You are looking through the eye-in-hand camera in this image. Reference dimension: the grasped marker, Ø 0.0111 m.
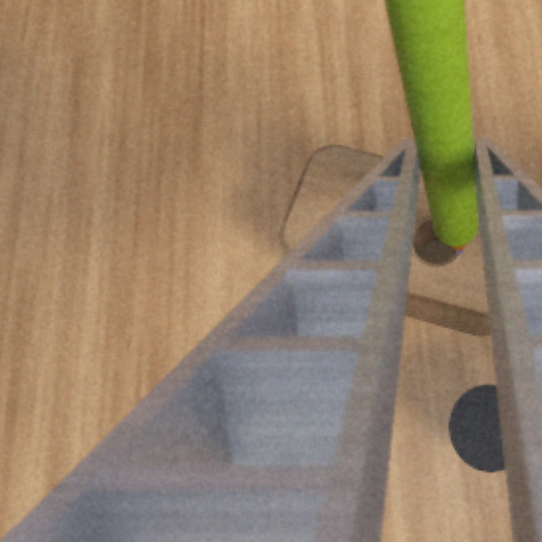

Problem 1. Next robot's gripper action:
Swing the grasped marker's tail end 5 degrees right and 4 degrees closer to the camera, pivoting on its lower end. Shift the grasped marker 6.7 mm left and 3.8 mm farther from the camera. Then slide it straight in.
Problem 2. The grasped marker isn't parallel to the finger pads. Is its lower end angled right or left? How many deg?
Right, 3 degrees
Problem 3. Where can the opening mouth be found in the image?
(435, 239)
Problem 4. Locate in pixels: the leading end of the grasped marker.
(459, 252)
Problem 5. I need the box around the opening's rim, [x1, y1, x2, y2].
[412, 217, 458, 262]
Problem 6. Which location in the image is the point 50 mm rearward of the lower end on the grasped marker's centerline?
(447, 166)
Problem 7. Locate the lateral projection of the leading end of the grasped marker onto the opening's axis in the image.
(435, 237)
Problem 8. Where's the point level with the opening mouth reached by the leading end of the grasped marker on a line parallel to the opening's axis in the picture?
(459, 254)
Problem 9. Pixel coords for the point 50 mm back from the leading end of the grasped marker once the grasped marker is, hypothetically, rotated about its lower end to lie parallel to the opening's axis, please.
(468, 180)
